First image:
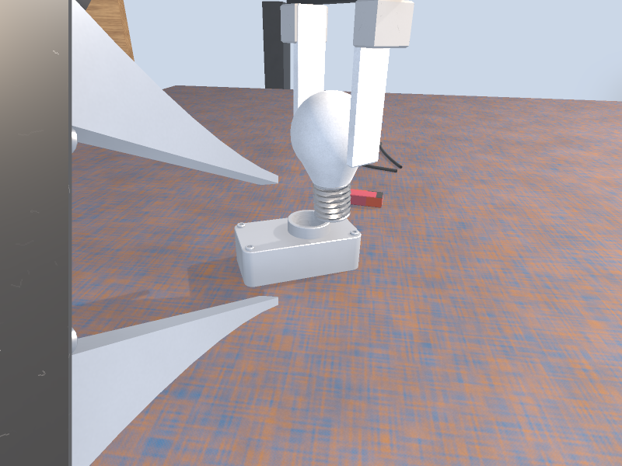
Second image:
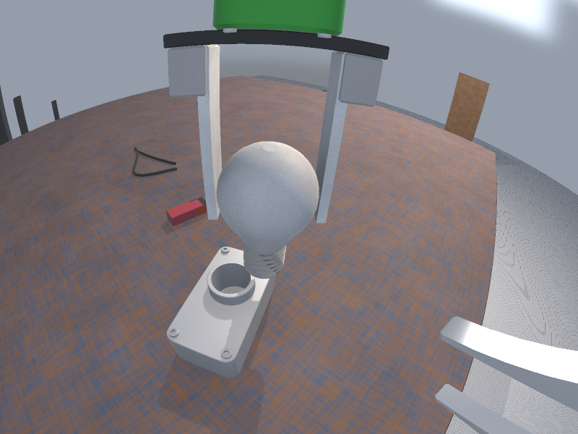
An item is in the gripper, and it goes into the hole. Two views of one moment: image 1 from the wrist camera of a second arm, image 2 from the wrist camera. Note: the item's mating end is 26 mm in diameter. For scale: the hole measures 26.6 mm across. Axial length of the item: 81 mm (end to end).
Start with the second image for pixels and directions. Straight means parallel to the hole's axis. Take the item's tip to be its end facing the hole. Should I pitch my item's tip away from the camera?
No.
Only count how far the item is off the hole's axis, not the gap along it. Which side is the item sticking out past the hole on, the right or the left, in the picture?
right
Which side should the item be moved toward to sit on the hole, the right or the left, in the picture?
left
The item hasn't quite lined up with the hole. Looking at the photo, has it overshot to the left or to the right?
It has overshot to the right.
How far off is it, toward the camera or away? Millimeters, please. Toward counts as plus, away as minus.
-1.6 mm
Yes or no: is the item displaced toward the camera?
No
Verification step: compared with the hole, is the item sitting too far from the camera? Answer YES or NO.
YES
